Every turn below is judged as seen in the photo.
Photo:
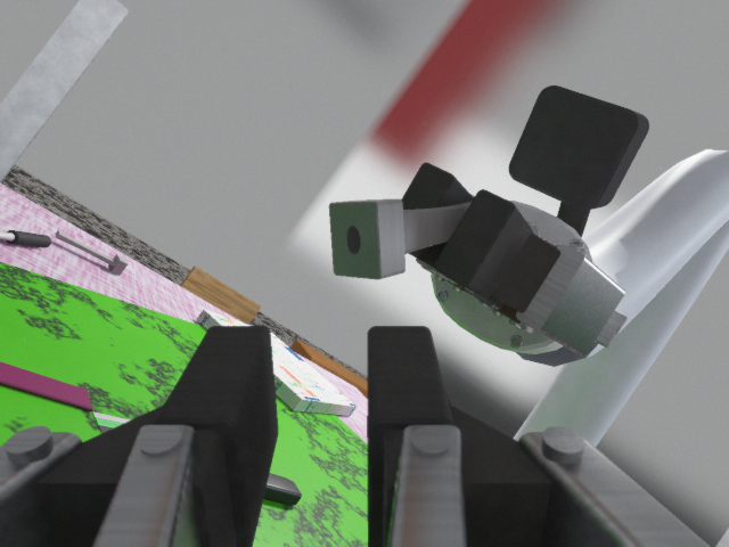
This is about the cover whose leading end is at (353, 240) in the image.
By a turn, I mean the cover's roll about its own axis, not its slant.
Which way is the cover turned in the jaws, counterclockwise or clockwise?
counterclockwise
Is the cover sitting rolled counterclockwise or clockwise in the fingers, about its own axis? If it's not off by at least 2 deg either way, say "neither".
counterclockwise
